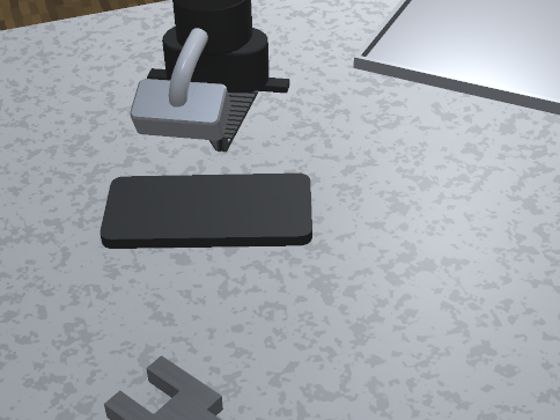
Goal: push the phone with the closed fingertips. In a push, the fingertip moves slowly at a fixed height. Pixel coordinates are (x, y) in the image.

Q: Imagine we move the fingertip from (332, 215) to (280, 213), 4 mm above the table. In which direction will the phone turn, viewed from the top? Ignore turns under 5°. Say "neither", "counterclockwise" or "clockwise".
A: neither
